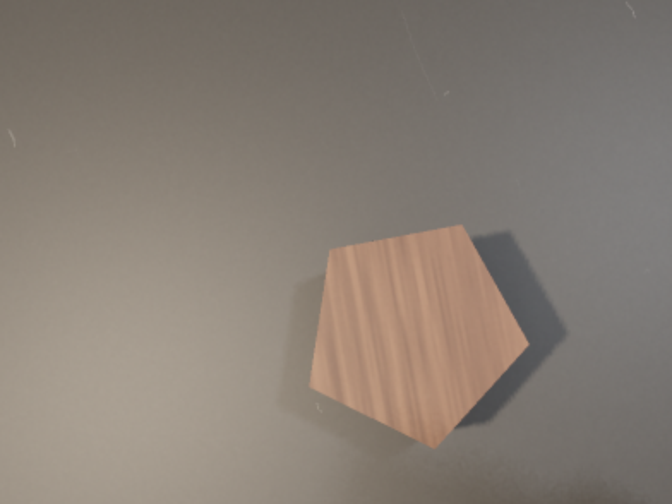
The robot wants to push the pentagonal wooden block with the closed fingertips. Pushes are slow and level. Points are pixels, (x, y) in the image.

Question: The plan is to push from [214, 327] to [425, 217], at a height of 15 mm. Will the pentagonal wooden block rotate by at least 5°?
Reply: Yes
